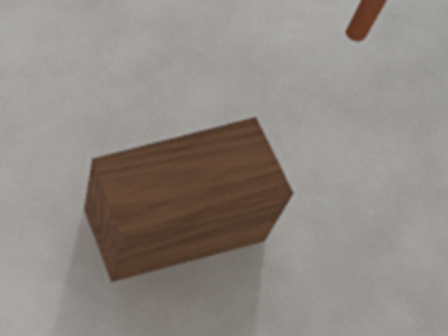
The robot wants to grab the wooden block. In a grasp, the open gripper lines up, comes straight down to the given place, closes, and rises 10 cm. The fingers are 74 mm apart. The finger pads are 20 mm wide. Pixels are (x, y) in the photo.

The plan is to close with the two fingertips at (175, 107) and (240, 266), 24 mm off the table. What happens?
It's held firmly, and lifts cleanly.
